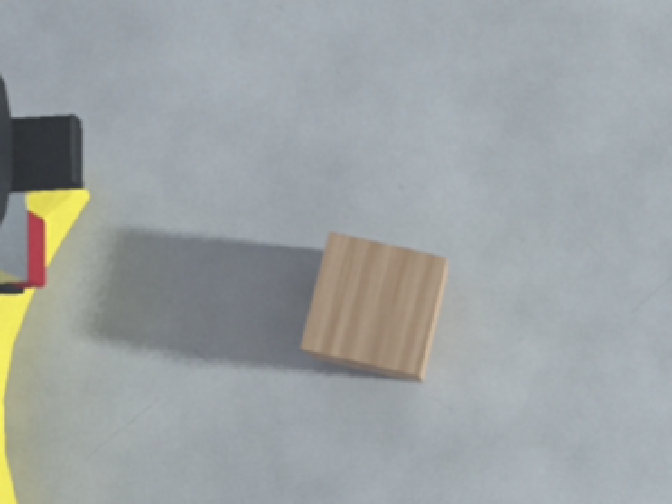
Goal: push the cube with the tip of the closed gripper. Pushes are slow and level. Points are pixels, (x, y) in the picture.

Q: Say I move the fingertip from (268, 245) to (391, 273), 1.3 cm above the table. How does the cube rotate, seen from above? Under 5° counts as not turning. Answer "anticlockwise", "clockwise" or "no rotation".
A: clockwise
